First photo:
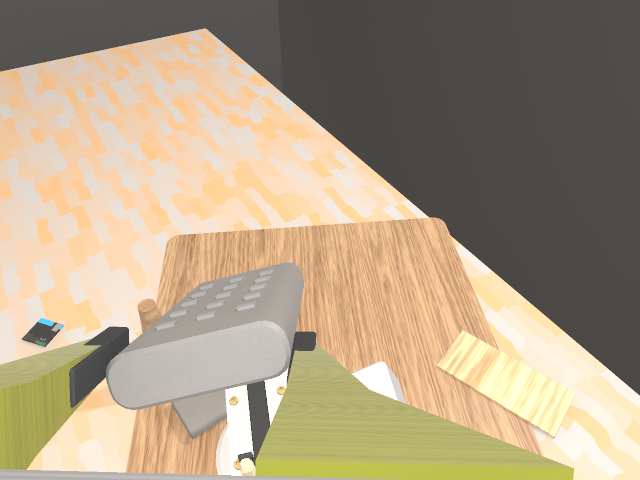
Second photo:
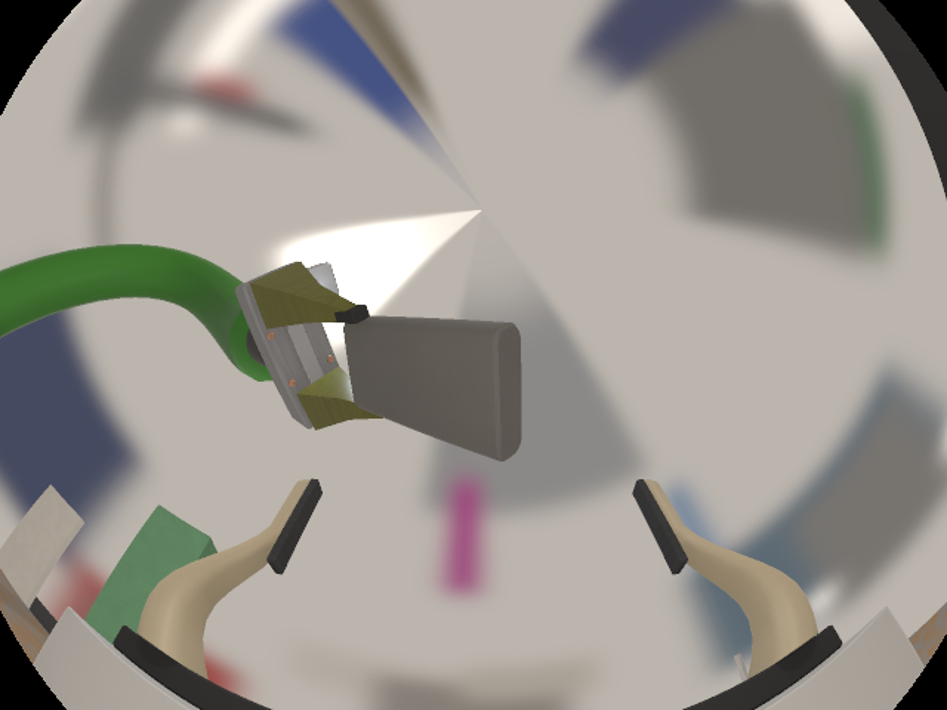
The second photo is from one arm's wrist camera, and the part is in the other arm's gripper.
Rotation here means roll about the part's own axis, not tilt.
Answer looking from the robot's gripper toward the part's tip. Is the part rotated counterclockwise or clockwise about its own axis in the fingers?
counterclockwise
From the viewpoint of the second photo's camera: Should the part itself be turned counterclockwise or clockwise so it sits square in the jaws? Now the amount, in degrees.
counterclockwise, 15.1°
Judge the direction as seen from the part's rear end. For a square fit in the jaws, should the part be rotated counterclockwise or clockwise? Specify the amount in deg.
clockwise, 15.1°
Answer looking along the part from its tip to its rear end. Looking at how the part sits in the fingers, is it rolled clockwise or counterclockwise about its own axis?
clockwise
